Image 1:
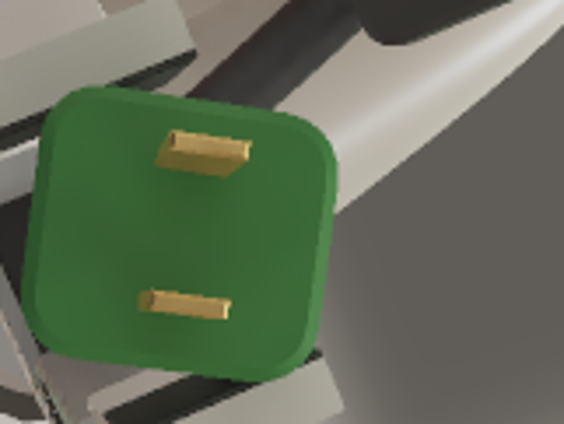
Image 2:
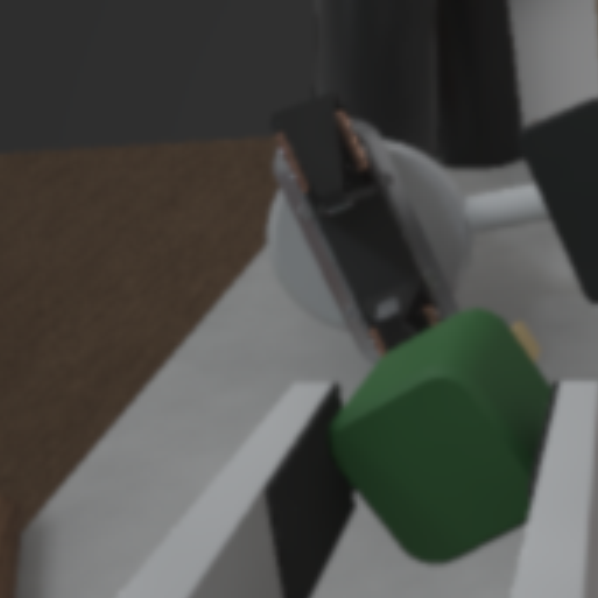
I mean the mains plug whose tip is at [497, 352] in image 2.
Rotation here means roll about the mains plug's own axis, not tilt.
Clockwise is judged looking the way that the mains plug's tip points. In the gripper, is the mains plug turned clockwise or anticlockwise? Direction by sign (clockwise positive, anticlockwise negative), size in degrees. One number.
-31

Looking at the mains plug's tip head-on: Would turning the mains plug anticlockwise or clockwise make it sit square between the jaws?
anticlockwise

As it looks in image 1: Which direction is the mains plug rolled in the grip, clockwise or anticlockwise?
clockwise
